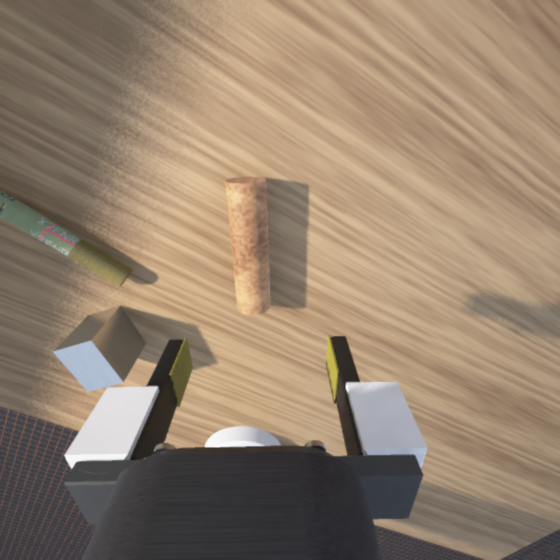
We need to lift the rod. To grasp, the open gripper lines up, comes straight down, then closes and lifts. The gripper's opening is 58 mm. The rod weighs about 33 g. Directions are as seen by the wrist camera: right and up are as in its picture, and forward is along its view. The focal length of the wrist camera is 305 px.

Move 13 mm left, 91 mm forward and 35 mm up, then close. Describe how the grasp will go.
It slips out of the fingers as they lift.

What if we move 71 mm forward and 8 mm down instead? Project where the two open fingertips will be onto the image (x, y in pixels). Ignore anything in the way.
(221, 338) and (310, 336)

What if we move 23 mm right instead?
(243, 352) and (380, 349)

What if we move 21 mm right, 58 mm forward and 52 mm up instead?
(251, 245) and (345, 243)

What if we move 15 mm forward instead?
(199, 345) and (322, 342)
